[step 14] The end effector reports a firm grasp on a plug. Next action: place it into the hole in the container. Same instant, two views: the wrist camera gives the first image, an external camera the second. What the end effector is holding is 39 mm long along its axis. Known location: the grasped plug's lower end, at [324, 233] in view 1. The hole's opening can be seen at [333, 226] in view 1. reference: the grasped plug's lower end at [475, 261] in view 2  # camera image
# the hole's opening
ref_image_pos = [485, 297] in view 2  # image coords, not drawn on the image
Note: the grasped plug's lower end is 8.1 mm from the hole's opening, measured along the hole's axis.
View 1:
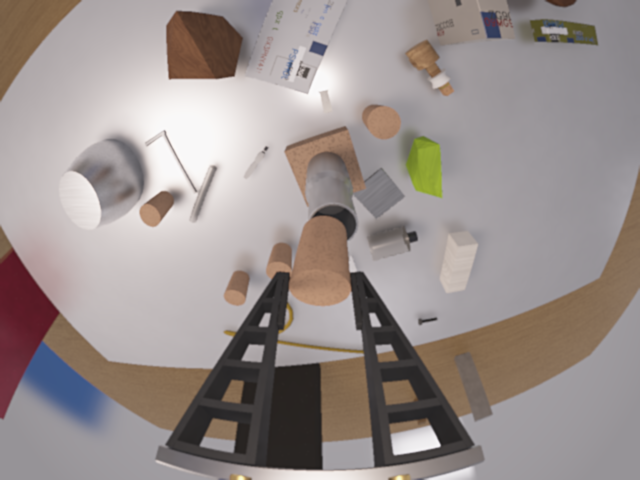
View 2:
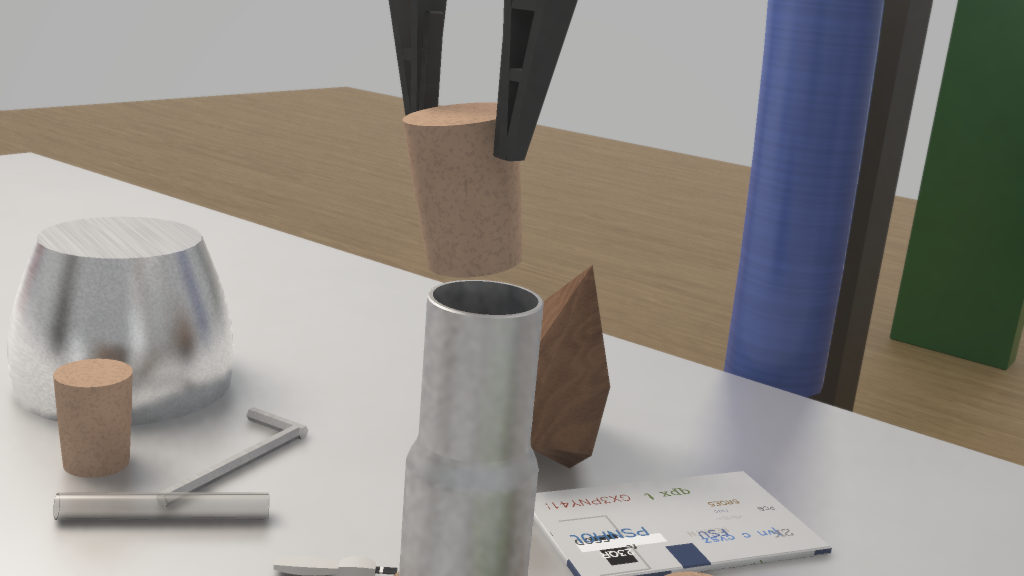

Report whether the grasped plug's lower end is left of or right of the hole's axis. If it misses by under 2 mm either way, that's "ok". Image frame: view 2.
Left
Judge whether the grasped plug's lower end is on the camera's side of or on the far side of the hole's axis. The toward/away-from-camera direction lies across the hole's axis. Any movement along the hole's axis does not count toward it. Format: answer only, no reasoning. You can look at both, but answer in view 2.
Far side
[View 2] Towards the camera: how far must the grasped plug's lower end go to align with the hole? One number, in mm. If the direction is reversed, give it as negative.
4.4
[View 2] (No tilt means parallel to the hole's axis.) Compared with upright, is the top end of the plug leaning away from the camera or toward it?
toward
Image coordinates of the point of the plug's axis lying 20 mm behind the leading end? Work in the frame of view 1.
[322, 259]
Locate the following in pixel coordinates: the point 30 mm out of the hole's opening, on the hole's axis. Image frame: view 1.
[336, 257]
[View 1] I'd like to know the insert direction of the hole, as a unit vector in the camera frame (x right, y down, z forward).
[-0.02, -0.56, 0.83]
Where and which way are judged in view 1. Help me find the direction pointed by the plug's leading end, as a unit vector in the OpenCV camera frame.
[0.06, -0.68, 0.73]
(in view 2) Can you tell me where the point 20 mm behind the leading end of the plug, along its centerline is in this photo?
[467, 187]
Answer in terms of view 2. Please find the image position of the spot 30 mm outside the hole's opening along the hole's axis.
[494, 183]
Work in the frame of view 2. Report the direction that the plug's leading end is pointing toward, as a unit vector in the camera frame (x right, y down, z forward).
[0.09, 0.94, 0.34]
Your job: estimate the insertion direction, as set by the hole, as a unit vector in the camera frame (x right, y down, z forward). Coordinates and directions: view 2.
[-0.08, 0.95, 0.30]
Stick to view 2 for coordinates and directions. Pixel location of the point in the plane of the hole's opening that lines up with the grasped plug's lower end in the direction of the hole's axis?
[472, 291]
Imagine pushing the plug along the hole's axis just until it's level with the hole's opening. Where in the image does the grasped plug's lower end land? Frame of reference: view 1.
[323, 225]
